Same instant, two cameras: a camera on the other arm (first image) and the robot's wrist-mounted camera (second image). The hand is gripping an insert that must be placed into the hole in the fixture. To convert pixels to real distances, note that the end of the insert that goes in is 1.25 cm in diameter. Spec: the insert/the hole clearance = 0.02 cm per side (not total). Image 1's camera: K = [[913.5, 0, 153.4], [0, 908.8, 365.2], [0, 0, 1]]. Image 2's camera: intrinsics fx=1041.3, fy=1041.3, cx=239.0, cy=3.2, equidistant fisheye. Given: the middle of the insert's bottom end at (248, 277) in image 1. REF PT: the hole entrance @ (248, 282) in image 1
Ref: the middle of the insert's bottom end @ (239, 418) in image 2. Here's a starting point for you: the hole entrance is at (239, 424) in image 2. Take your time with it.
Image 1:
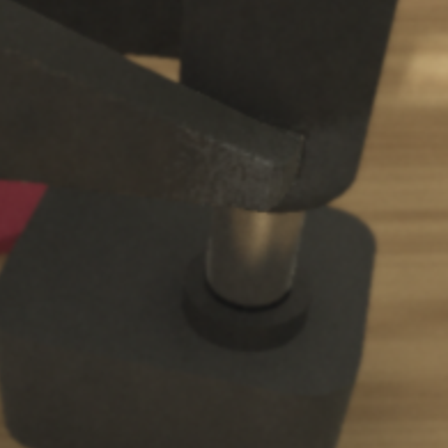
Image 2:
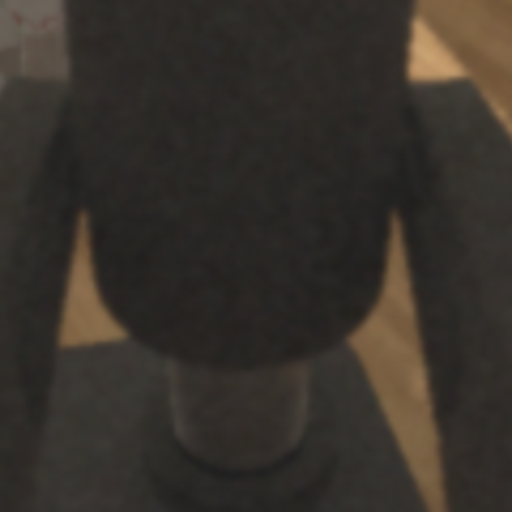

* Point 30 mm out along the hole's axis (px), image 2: (239, 182)
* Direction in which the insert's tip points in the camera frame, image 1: [-0.03, 0.68, 0.74]
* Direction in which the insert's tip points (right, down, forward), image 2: [0.00, 0.87, 0.49]
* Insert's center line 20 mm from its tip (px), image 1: (265, 162)

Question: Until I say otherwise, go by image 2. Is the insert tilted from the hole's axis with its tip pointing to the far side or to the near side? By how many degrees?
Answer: 0.0 deg
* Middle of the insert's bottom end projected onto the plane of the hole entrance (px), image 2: (239, 424)
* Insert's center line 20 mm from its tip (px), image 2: (239, 268)
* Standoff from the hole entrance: 0.9 mm

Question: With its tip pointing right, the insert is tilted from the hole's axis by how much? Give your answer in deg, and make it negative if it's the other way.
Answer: 0.0
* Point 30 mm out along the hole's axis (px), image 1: (274, 101)
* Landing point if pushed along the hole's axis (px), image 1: (248, 282)
